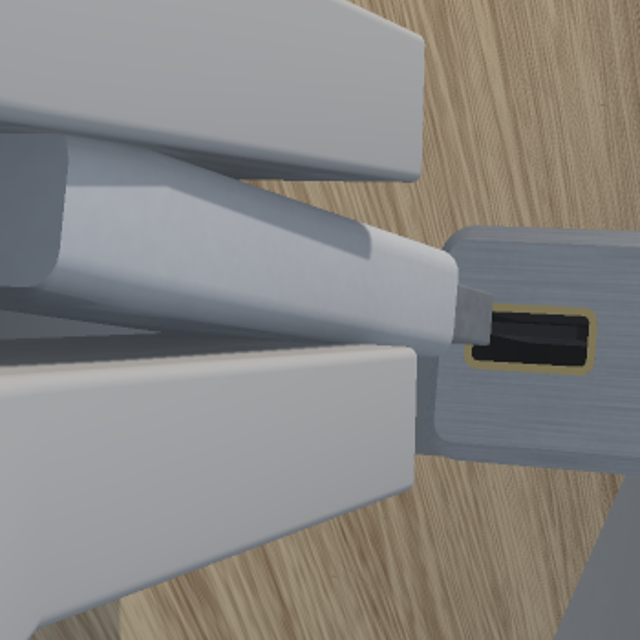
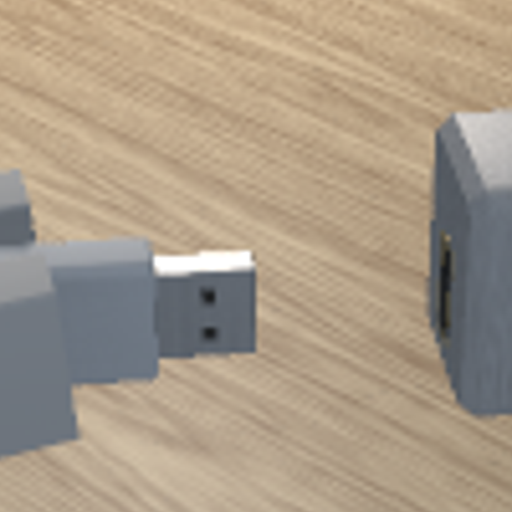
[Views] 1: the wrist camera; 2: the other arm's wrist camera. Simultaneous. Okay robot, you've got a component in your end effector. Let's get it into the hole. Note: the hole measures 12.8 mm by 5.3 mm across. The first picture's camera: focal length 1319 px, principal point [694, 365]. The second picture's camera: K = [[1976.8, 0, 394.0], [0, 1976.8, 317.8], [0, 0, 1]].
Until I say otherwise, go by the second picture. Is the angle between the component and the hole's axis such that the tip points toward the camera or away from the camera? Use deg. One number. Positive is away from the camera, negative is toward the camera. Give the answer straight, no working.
-0.1
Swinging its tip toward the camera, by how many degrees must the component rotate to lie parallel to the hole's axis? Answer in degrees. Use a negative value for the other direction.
-0.1
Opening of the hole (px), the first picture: [529, 338]
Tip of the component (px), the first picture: [428, 316]
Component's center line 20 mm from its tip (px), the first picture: [304, 288]
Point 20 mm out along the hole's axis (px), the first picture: [446, 319]
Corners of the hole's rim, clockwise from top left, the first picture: [475, 310], [590, 316], [586, 367], [471, 360]
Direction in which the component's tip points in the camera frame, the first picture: [0.25, 0.07, 0.97]
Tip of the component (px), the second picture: [254, 302]
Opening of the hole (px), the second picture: [445, 289]
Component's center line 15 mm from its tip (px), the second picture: [129, 310]
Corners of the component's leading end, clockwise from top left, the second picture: [252, 250], [256, 269], [257, 353], [253, 333]
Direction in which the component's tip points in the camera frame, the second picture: [0.99, -0.07, 0.16]
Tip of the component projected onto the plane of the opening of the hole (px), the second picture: [445, 289]
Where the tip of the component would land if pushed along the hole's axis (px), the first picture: [529, 338]
